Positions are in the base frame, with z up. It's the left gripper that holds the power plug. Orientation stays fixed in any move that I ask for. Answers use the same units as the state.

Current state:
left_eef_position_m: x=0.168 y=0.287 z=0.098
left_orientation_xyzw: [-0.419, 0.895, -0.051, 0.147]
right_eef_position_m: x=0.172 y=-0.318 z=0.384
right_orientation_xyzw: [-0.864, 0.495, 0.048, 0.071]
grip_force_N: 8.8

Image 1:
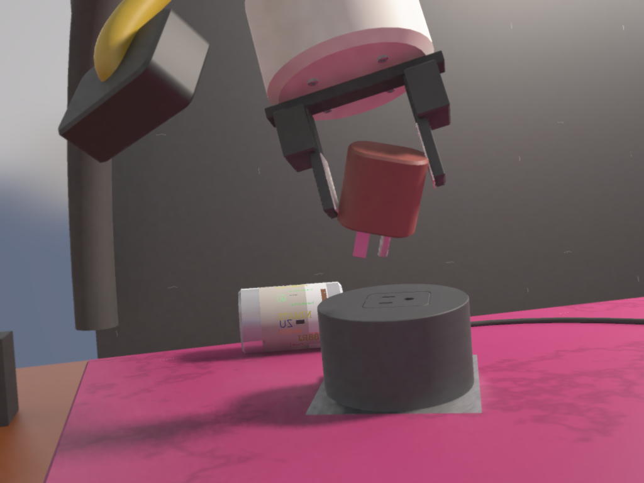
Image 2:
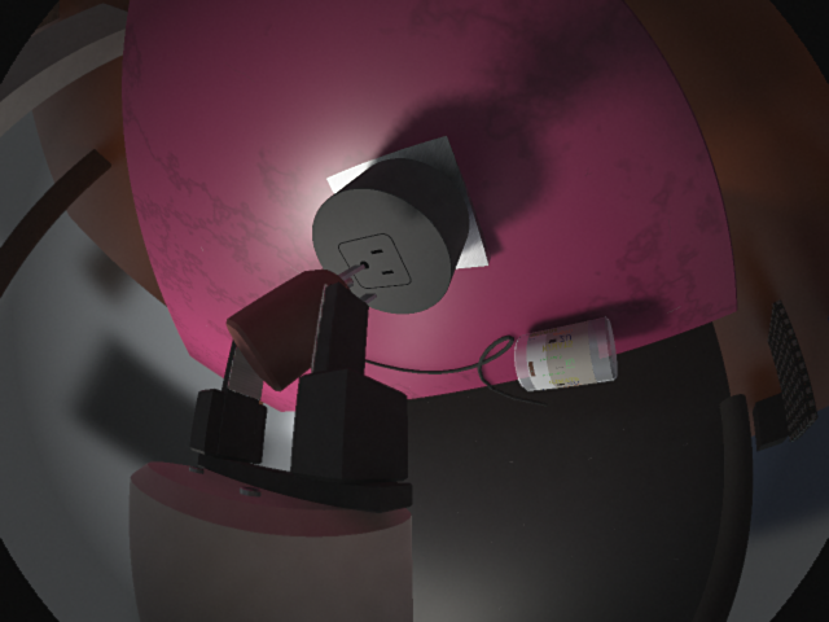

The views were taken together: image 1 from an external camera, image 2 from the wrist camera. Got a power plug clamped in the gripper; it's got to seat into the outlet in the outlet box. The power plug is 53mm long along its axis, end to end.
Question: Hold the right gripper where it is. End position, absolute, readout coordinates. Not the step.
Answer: x=0.172 y=-0.318 z=0.384
